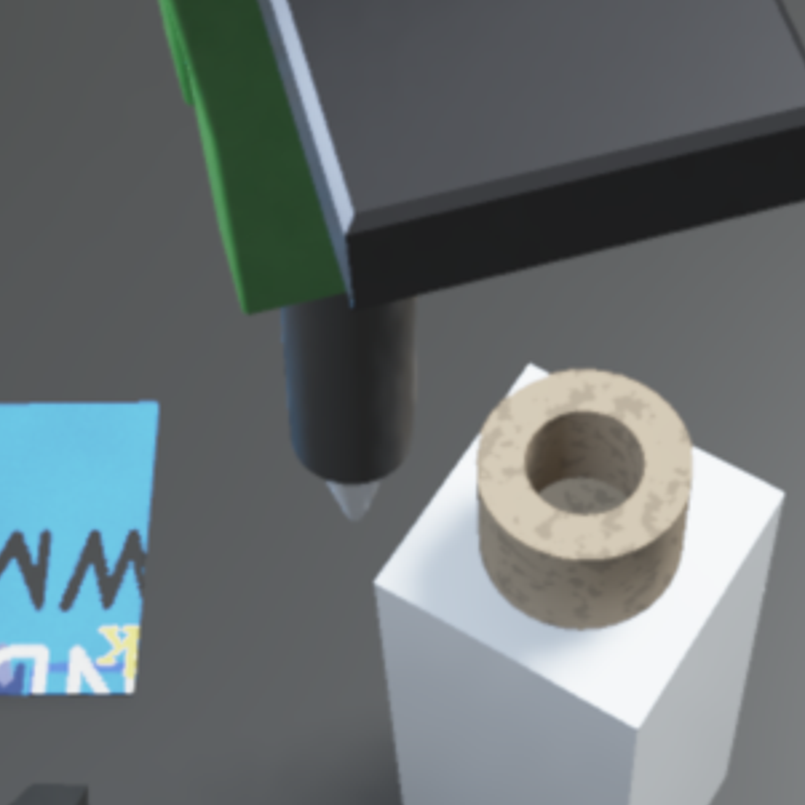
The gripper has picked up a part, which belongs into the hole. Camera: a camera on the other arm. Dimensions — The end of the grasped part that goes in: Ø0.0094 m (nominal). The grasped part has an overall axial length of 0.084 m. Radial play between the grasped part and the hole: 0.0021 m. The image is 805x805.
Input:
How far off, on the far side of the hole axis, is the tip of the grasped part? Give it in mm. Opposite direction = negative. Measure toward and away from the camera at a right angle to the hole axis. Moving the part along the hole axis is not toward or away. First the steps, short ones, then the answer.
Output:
Tip at (355, 512), hole at (584, 462)
Gap along the axis ≈ 9.9 mm
Pushed straight in, it lands at (361, 556)
Its miss has a component of 85.0 px towards the camera
Scale that way ≈ 7.94 px/mm
Offset = 85.0 / 7.94 = 10.7 mm
Final answer: -10.7

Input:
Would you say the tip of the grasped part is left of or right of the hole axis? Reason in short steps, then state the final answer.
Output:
Tip at (355, 512), hole at (584, 462)
Gap along the axis ≈ 9.9 mm
Pushed straight in, it lands at (361, 556)
Its miss has a component of 227.0 px left
Scale that way ≈ 9.07 px/mm
Offset = 227.0 / 9.07 = 25.0 mm
Final answer: left

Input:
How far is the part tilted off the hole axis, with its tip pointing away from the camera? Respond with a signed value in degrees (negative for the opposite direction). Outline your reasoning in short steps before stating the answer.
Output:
If it were straight, the part would be seen about 29° from end-on
It's seen about 29° from end-on
Its upper end leans 29 - 29 = 0°
Final answer: 0

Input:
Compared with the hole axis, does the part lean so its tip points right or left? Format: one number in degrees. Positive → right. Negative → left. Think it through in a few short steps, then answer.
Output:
Tip at (355, 512)
30 mm back along its center line: (350, 355)
If it were straight, that would be at (333, 357)
The difference has a component of 16.1 px right
At about 10.69 px/mm, that's 16.1 / 10.69 = 1.5 mm
Its upper end leans asin(1.5 / 30) = 3° that way, so its tip points left
Final answer: -3

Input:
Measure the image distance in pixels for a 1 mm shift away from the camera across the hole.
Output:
7.8

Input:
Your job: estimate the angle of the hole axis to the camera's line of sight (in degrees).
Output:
30°
